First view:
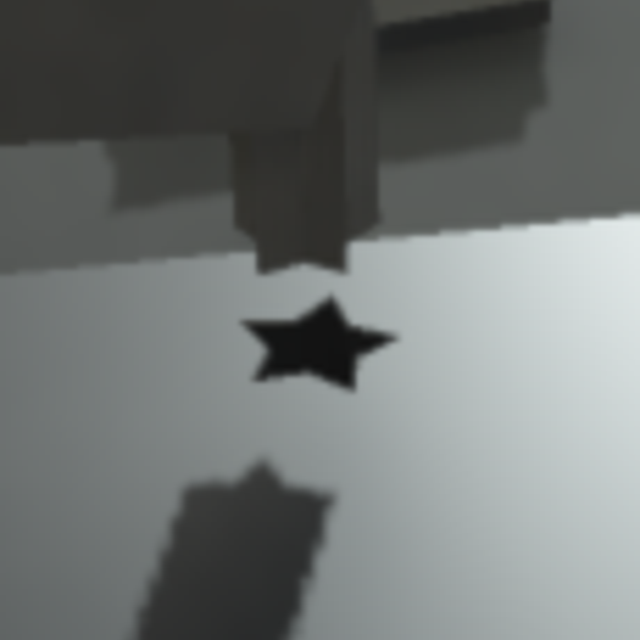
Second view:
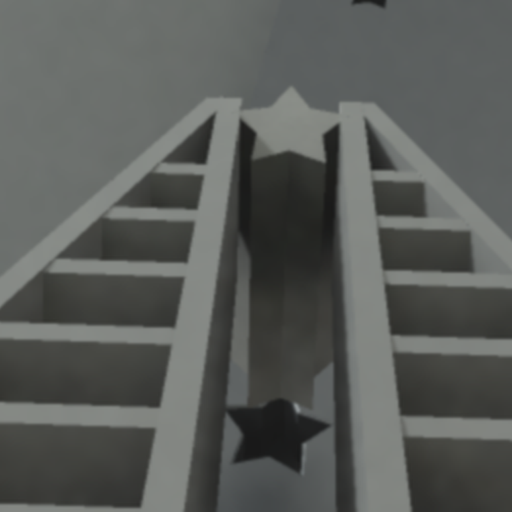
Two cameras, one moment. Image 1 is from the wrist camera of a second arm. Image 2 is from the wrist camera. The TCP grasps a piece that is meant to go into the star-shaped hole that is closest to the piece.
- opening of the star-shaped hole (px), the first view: [315, 345]
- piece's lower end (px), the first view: [306, 239]
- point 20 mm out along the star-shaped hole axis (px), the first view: [314, 69]
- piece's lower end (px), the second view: [281, 373]
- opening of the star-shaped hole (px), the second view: [275, 429]
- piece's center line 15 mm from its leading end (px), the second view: [285, 254]
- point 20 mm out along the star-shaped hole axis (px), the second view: [279, 272]
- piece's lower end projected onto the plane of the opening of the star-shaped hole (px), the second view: [279, 435]
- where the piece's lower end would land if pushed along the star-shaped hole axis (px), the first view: [306, 350]
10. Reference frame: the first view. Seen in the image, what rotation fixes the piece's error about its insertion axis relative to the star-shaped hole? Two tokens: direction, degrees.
clockwise 8
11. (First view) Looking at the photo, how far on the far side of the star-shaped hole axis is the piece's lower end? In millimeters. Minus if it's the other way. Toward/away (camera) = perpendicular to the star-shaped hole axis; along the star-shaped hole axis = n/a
-0.6
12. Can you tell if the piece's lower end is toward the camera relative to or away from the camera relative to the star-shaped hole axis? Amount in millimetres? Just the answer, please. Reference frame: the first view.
toward, 0.6 mm
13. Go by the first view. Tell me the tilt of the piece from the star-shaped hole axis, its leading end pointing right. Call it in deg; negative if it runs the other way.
2
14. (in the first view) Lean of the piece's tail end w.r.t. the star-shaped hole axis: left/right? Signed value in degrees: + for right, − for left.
-2
